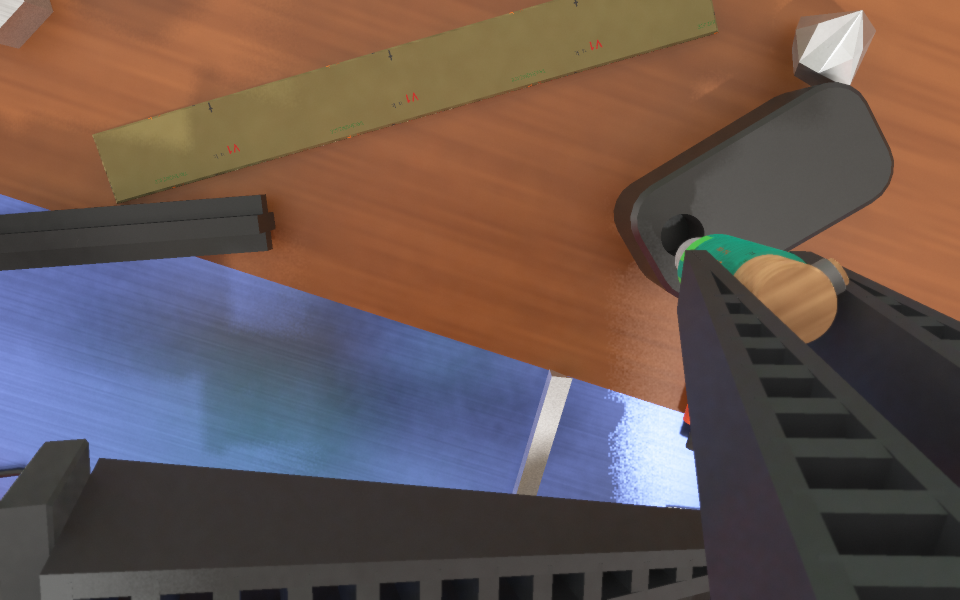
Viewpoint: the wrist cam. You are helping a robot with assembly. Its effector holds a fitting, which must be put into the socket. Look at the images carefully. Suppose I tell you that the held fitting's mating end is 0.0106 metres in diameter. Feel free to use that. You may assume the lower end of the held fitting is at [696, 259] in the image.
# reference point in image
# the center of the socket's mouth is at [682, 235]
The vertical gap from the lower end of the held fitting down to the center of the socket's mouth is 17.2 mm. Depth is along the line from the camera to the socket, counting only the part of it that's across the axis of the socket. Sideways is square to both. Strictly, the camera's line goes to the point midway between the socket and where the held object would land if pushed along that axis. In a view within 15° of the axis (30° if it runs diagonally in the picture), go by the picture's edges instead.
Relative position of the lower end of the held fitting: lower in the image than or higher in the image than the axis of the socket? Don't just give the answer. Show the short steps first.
Leading end at [696, 259], socket at [682, 235]
Gap along the axis ≈ 17.2 mm
Pushed straight in, it lands at [678, 251]
Its miss has a component of 16.1 px toward the bottom of the picture
Scale that way ≈ 3.88 px/mm
Offset = 16.1 / 3.88 = 4.1 mm
Answer: lower
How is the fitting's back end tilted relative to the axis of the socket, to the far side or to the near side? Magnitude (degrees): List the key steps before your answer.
Leading end at [696, 259]
50 mm back along its center line: [764, 291]
If it were straight, that would be at [780, 295]
The difference has a component of 15.3 px to the near side
At about 5.68 px/mm, that's 15.3 / 5.68 = 2.7 mm
Its back end leans asin(2.7 / 50) = 3° that way, so its leading end points to the far side
Answer: near side, 3°
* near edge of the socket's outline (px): [662, 227]
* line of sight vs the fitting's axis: 15°
